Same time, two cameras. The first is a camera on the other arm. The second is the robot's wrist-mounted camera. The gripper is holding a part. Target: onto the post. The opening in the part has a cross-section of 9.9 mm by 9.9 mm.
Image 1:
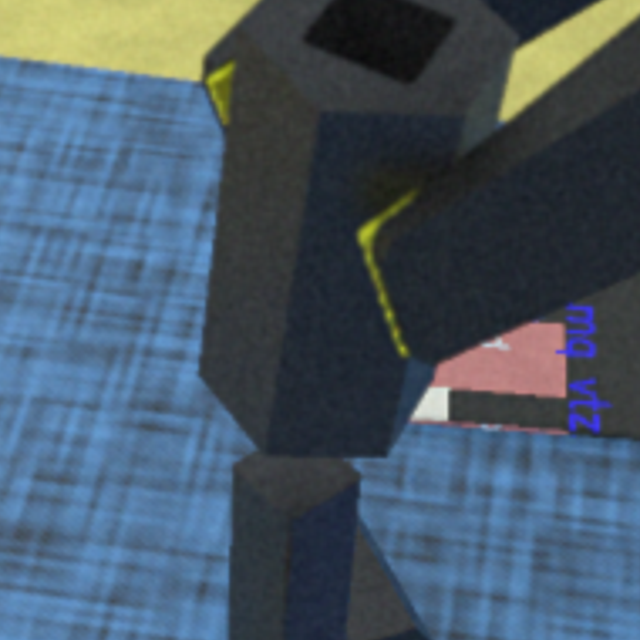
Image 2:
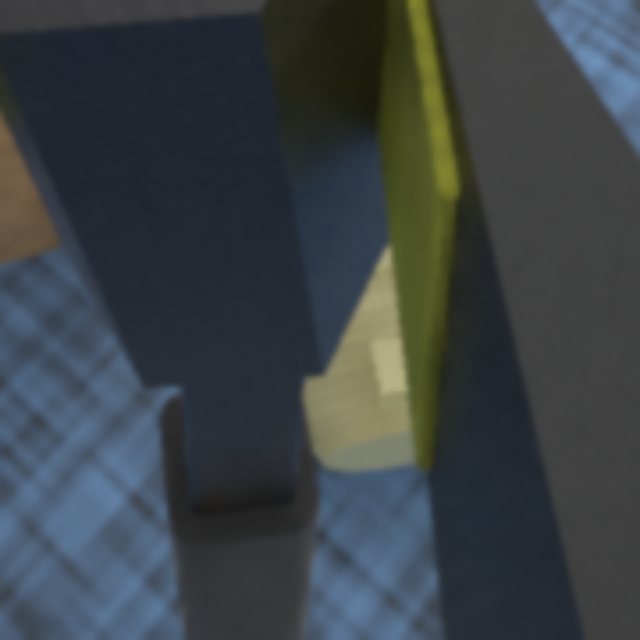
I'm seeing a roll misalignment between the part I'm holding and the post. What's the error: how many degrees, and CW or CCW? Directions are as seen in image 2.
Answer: 24° CCW
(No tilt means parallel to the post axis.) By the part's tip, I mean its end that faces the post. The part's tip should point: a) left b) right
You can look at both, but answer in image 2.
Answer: a
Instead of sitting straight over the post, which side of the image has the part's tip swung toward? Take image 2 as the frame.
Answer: Right
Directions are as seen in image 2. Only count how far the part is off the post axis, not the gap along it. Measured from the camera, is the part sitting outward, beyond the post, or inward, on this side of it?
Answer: Inward
